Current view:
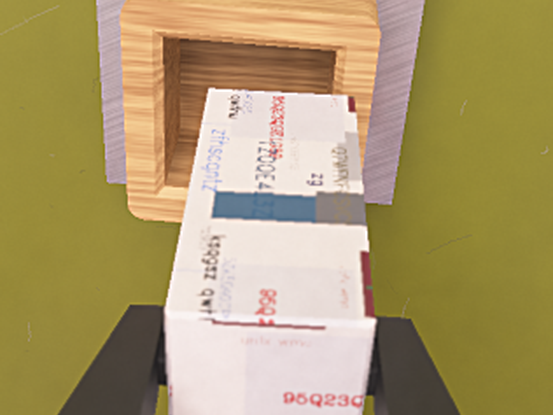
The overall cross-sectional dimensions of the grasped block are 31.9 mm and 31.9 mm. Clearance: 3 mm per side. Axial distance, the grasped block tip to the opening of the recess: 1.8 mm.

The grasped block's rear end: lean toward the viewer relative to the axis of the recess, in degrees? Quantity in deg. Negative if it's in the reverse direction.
-1

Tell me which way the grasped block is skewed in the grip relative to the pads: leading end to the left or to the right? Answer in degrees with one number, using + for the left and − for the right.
0

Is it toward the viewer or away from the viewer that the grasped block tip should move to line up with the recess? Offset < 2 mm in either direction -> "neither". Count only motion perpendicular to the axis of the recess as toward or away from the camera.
Toward

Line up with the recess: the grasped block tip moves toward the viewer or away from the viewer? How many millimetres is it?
5 mm toward

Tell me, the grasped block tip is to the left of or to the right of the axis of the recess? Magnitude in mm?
8 mm right

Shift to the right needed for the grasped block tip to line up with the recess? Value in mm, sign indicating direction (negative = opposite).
-8

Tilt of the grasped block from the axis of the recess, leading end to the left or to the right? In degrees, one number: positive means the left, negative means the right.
1
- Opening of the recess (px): (245, 126)
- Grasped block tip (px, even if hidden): (278, 154)
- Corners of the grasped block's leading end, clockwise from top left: (212, 90), (350, 97), (338, 212), (212, 205)
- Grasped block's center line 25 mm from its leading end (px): (275, 214)
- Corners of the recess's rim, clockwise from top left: (161, 40), (337, 54), (321, 202), (163, 190)
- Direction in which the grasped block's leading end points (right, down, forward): [0.02, -0.60, 0.80]
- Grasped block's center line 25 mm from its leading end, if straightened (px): (273, 213)
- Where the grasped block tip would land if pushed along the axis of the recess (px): (278, 150)
